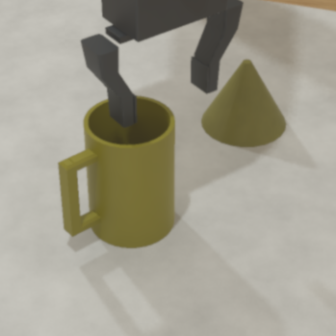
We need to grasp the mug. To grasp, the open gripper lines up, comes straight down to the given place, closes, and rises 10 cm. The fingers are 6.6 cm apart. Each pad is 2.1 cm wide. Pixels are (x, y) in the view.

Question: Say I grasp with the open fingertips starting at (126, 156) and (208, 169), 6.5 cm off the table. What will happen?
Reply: It's held firmly, and lifts cleanly.
